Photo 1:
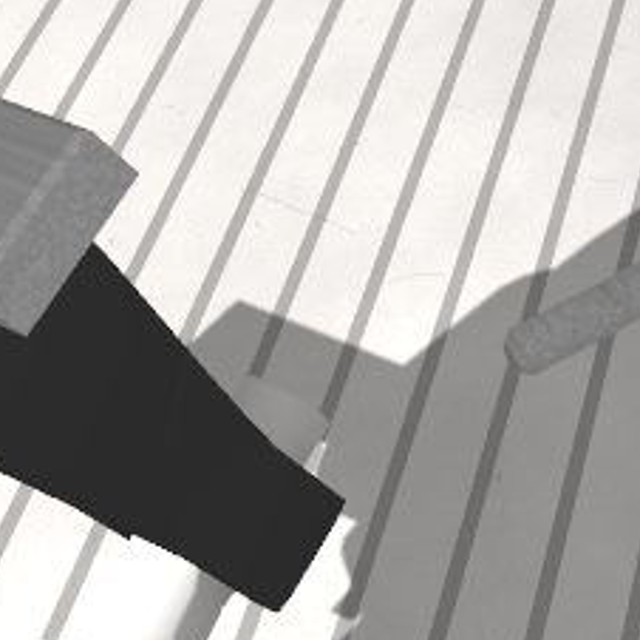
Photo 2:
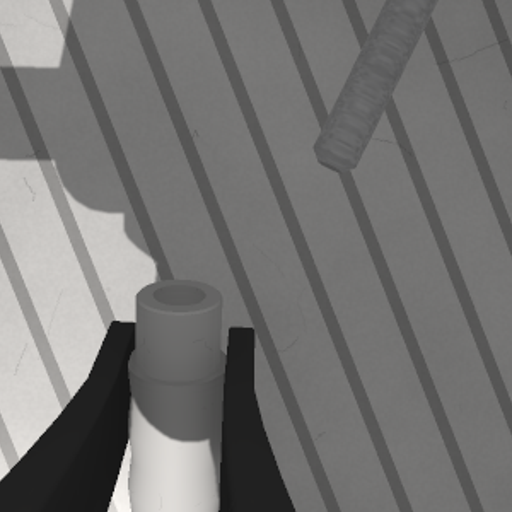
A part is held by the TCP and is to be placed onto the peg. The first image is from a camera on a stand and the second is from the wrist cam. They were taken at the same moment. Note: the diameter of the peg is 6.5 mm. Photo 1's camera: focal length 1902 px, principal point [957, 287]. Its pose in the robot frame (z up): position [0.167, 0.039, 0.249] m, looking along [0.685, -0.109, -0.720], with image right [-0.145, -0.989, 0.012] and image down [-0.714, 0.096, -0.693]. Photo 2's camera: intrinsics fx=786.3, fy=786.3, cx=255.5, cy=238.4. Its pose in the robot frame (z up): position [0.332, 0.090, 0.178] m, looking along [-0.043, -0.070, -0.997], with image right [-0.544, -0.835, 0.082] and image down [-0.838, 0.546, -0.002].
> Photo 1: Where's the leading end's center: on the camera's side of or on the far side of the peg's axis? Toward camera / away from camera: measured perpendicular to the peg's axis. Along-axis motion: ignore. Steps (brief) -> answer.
Photo 1: leading end at [287, 398], peg at [510, 358]
Photo 2: leading end at [179, 295], peg at [329, 167]
Let g be the gap along the axis, d the offset away from photo 1's camera, and s the offset downward in photo 1
s ≈ -8.0 mm
In photo 1 it looks 25.4 mm out along the axis: 0.97 g + 0.24 d = 25.4
In photo 2 it looks -10.4 mm across the axis (right is positive): -0.76 d + 0.66 s = -10.4
Solving: g = 24.5 mm, d = 6.7 mm
Answer: far side

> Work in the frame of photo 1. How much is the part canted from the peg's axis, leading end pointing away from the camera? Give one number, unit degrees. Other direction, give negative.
1

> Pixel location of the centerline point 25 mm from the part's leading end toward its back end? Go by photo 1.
[171, 584]

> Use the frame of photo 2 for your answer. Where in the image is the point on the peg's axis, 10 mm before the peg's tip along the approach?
[297, 232]

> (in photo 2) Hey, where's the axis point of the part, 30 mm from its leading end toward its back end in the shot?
[175, 484]

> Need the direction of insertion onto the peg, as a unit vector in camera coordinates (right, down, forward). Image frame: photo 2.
[0.44, -0.90, 0.04]

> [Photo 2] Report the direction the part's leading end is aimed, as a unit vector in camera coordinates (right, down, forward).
[0.05, -0.94, -0.33]

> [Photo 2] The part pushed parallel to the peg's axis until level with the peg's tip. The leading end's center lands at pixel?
[260, 131]

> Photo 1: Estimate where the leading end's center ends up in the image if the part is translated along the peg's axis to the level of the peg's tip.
[468, 307]

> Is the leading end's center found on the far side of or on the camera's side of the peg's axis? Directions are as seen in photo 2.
camera's side

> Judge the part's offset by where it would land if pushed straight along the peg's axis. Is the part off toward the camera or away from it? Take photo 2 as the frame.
toward
